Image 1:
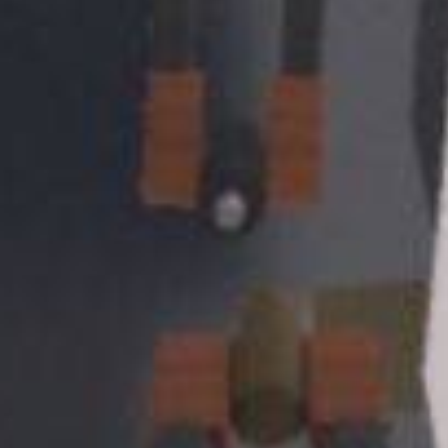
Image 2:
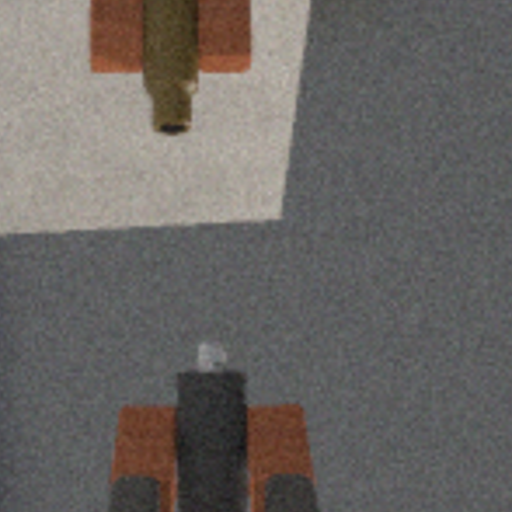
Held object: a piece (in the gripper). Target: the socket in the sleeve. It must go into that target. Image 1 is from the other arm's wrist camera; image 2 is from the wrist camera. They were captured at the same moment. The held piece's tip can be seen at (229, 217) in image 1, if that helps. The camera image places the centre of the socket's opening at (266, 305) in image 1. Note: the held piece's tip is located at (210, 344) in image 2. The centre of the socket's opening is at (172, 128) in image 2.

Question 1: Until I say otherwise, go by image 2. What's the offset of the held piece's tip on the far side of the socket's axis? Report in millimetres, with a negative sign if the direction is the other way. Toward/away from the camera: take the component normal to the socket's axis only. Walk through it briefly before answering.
Image 2: leading end at (210, 344), socket at (172, 128)
Image 1: leading end at (229, 217), socket at (266, 305)
Let g be the gap along the axis, d the offset away from image 2's camera, and s the offset to the right in image 2
s ≈ 6.4 mm
In image 2 it looks 40.4 mm out along the axis: 0.93 g + 0.37 d - 0.01 s = 40.4
In image 1 it looks 16.4 mm out along the axis: 0.46 g - 0.89 d + 0.04 s = 16.4
Solving: g = 42.1 mm, d = 3.6 mm
Answer: 3.6
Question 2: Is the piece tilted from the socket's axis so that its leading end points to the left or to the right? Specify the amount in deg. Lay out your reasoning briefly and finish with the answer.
Leading end at (210, 344)
30 mm back along its center line: (212, 504)
If it were straight, that would be at (215, 504)
The difference has a component of 3.2 px to the left
At about 5.43 px/mm, that's 3.2 / 5.43 = 0.6 mm
Its back end leans asin(0.6 / 30) = 1° that way, so its leading end points to the right
Answer: 1° right
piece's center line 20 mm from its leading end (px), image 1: (232, 177)
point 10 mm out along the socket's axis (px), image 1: (265, 277)
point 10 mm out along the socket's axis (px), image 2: (172, 177)
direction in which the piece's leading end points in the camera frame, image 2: [-0.01, -0.98, 0.20]
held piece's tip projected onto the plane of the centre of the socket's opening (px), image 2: (204, 134)
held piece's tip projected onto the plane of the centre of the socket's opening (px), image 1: (225, 326)
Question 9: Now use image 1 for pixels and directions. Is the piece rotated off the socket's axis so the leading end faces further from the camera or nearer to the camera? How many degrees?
1° nearer
